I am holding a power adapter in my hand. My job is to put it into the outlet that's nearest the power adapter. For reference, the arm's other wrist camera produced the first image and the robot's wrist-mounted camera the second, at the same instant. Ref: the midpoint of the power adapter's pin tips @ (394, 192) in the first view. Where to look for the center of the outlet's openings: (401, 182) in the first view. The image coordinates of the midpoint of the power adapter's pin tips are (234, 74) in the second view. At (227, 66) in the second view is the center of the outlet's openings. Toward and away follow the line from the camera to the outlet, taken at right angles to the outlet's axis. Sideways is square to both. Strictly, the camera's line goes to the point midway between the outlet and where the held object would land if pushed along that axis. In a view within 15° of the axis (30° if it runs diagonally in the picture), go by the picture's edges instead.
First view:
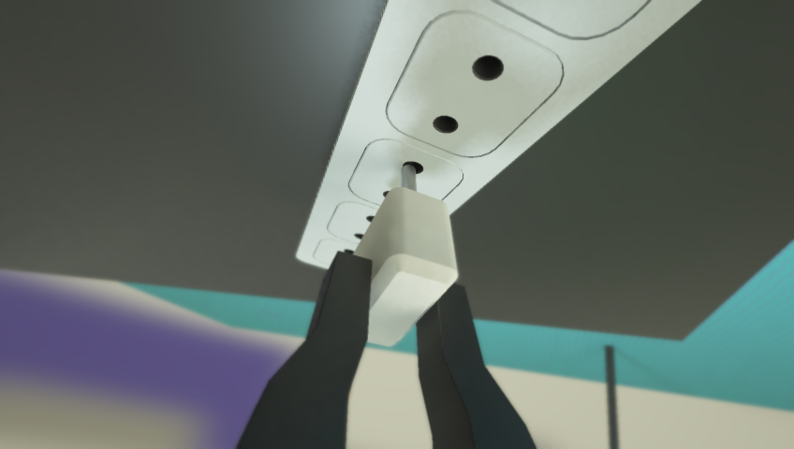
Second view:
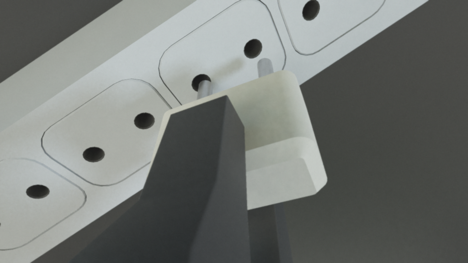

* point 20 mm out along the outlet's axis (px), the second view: (253, 97)
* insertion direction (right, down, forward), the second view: [-0.35, -0.57, 0.75]
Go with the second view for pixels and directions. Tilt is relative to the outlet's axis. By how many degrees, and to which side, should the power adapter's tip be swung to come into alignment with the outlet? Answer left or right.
20.1 degrees, left
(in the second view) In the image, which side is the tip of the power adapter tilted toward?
Right
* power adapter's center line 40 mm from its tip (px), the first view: (394, 302)
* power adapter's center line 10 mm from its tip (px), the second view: (234, 94)
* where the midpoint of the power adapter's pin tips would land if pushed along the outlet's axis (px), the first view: (397, 181)
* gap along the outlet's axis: 4.2 mm
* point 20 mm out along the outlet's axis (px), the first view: (388, 239)
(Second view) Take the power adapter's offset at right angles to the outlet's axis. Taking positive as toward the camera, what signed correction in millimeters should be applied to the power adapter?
+1.4 mm
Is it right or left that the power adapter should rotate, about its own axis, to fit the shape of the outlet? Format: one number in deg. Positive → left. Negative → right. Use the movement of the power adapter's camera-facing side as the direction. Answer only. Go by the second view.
2.6
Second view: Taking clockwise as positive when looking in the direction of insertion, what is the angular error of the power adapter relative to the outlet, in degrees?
2.6°
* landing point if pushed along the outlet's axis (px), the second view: (229, 69)
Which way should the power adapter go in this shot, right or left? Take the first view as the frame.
It should go right.
